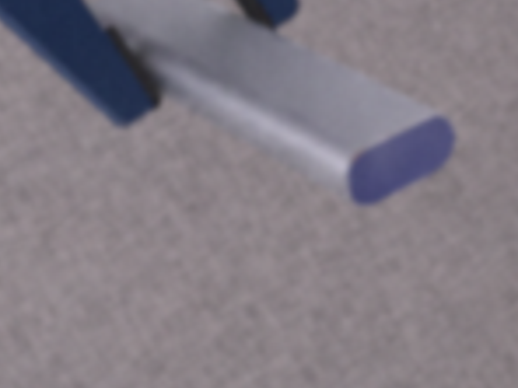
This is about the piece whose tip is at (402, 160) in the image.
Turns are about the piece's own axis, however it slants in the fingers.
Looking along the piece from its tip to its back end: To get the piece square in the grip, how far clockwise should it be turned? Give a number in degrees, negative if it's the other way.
-12
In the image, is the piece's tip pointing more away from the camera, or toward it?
toward
